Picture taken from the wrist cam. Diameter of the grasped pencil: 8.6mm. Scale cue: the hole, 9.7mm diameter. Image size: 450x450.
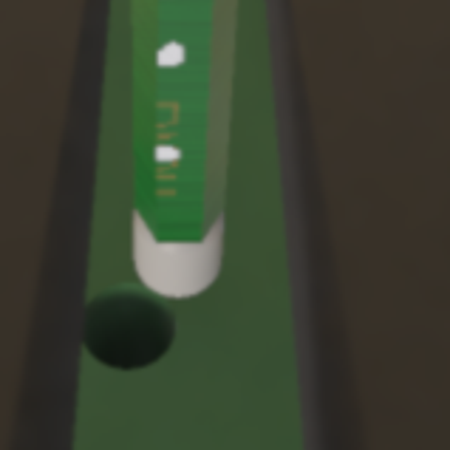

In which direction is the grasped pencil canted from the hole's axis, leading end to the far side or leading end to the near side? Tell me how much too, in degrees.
Far side, 3.3 degrees
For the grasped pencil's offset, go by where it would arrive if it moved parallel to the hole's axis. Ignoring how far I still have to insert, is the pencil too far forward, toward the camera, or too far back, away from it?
It's too far back.
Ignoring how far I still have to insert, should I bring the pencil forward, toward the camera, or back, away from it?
I should bring it forward.
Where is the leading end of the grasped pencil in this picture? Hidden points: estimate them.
(178, 261)
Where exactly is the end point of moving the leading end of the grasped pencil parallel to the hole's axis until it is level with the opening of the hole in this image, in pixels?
(177, 294)
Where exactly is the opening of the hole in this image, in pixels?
(128, 326)
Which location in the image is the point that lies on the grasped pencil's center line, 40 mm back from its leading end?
(183, 39)
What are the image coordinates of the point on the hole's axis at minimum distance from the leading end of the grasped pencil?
(127, 293)
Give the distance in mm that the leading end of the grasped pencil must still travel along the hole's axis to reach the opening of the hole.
7 mm
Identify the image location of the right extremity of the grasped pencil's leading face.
(210, 260)
